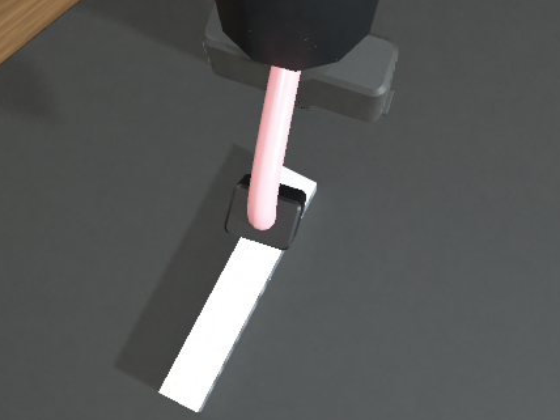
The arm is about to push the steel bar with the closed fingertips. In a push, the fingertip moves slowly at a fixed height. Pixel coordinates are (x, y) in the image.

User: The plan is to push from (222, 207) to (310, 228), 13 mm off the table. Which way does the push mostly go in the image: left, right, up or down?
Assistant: right

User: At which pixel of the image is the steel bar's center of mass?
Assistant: (240, 287)

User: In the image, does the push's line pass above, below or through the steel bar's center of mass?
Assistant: Above it

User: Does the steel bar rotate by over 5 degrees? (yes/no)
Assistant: yes
